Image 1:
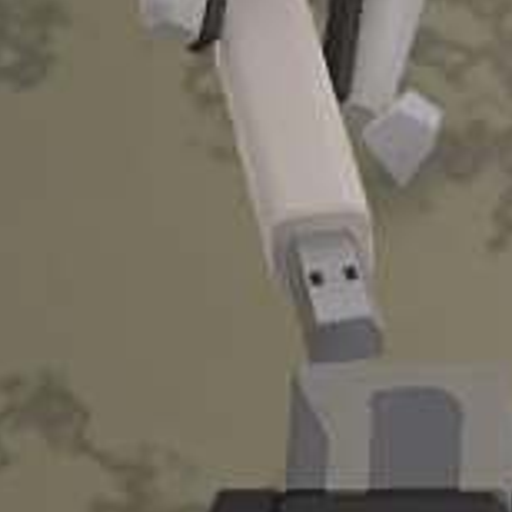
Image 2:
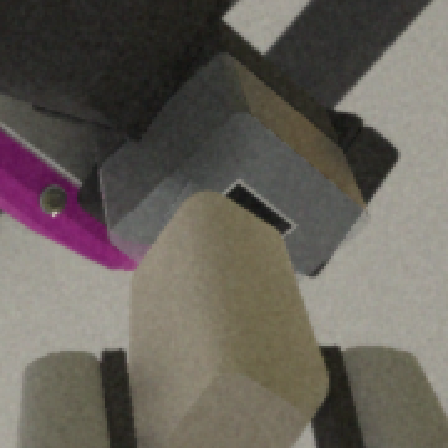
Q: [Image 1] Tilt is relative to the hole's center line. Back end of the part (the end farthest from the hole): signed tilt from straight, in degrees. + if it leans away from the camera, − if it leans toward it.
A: 12.2°
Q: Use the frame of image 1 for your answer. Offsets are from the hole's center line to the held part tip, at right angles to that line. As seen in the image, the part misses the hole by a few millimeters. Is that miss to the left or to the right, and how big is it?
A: To the left, 7.2 mm
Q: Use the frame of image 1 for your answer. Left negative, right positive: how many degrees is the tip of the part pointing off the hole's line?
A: 15.0°
